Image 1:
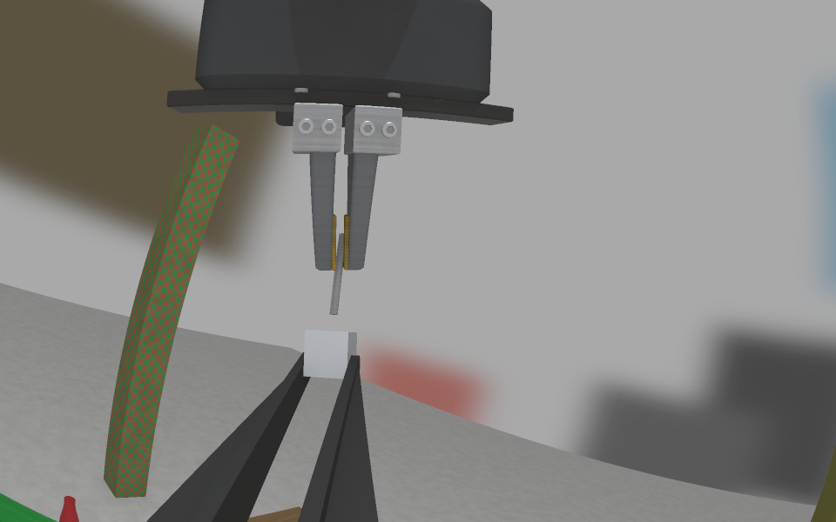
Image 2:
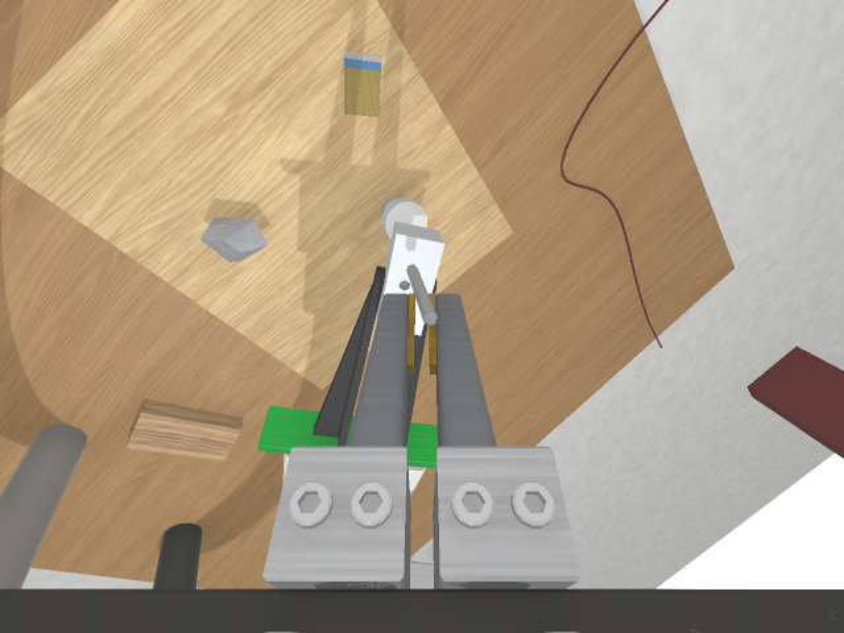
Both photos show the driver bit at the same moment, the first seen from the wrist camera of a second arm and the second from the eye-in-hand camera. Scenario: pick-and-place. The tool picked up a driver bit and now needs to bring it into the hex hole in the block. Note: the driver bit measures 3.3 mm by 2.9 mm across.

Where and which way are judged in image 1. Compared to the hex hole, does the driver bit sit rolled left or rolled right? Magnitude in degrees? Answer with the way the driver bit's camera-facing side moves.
Hard to tell from this view: probably between 26° left and 6° right. A closer look or another angle would help.

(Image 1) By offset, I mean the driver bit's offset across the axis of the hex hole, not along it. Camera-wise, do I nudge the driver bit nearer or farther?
nearer

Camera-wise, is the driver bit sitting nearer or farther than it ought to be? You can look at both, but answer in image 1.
farther

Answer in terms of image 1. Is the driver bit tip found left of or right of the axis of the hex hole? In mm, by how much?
Right, 1.3 mm

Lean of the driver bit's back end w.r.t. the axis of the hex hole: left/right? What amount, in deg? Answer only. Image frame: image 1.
Right, 3°

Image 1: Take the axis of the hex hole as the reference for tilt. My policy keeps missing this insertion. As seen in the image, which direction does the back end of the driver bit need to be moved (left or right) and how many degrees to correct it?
Left, 3 degrees

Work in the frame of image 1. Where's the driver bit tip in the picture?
(333, 314)

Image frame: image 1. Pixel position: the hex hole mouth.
(329, 331)

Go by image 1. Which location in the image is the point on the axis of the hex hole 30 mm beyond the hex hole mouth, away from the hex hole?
(333, 252)

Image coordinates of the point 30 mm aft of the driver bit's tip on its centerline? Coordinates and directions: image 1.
(342, 241)

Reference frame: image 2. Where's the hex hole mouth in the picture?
(404, 285)

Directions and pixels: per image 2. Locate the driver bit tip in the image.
(411, 269)

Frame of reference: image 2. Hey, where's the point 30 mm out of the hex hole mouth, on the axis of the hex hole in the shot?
(411, 330)

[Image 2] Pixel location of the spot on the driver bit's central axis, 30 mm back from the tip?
(428, 313)

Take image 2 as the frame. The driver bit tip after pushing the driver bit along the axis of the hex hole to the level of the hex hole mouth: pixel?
(410, 261)

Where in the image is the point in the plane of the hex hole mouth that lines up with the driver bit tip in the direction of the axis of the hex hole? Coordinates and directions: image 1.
(332, 331)

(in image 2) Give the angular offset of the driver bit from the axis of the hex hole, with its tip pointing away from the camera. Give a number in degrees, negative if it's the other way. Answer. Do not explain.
-1
